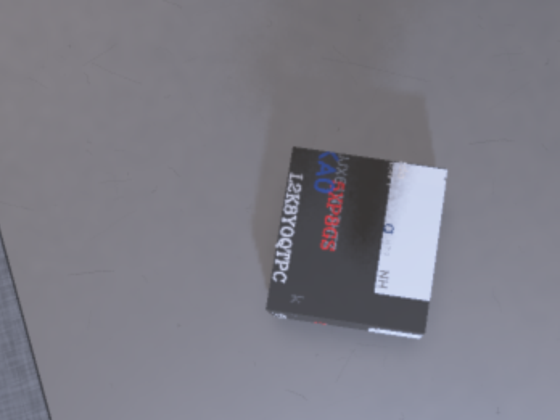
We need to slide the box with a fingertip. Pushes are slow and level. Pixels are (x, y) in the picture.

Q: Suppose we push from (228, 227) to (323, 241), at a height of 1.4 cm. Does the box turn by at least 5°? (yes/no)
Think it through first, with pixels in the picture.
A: In the picture, it goes mostly right.
The center of mass is at (357, 245).
The push's line passes through the center of mass.
Pushing right, through the center of mass, slides it with almost no turn.
Answer: no
